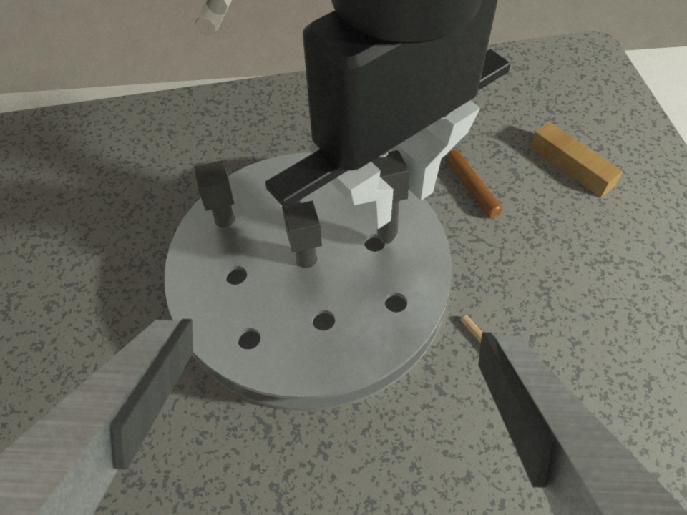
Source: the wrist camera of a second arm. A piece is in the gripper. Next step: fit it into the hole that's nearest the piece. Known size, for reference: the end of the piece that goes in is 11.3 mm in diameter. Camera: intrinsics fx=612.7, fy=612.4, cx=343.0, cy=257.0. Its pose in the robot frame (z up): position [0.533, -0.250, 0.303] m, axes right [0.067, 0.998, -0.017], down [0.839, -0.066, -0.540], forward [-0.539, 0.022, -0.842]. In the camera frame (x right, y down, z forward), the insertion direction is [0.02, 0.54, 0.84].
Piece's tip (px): (387, 239)
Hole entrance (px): (374, 242)
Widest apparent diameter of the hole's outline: 21 px
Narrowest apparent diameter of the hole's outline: 18 px
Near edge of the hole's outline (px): (374, 251)
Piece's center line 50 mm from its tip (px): (387, 173)
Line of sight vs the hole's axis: 34 degrees
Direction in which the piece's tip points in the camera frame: [0.05, 0.61, 0.79]
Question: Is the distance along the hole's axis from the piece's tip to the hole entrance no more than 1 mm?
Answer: No
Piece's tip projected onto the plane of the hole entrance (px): (386, 245)
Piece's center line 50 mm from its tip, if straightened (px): (391, 180)
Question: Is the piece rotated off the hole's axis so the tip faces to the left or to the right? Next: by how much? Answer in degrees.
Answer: Right, 2 degrees
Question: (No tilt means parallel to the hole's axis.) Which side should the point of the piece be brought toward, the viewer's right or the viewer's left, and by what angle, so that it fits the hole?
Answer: The viewer's left, 2°
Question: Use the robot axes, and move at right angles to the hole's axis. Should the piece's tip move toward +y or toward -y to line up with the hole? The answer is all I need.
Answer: -y
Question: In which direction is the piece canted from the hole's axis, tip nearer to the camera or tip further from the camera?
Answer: Nearer
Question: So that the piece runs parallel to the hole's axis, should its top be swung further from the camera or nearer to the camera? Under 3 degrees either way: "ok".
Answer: Nearer
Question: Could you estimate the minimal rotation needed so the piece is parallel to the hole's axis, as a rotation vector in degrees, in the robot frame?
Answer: [-1, 5, 0]
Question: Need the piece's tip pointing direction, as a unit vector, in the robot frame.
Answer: [0.09, 0.03, -1.00]
